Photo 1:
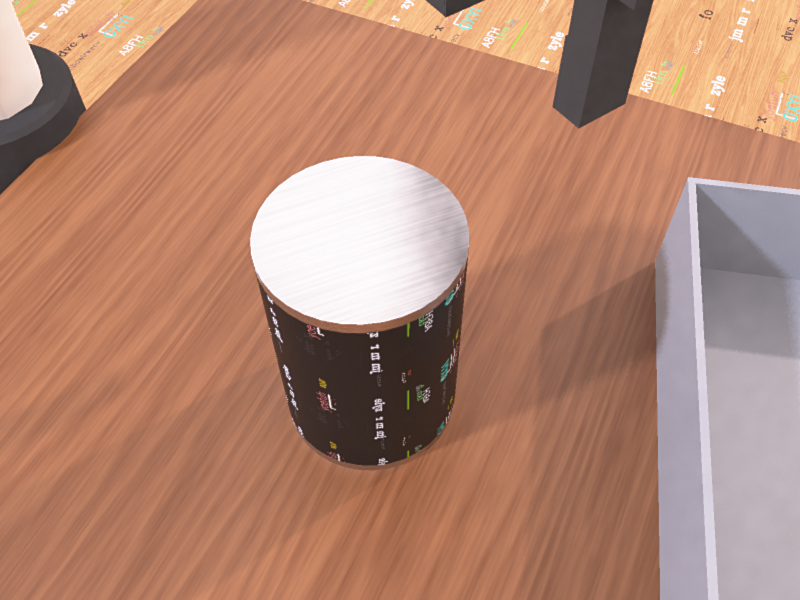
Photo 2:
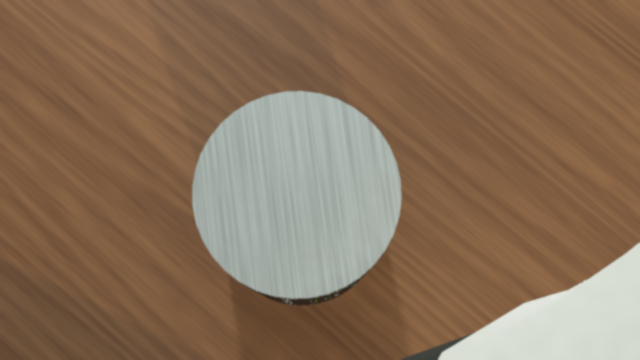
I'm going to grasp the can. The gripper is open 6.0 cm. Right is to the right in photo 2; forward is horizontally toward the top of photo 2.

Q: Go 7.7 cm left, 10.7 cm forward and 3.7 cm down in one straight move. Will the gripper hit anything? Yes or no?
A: Yes
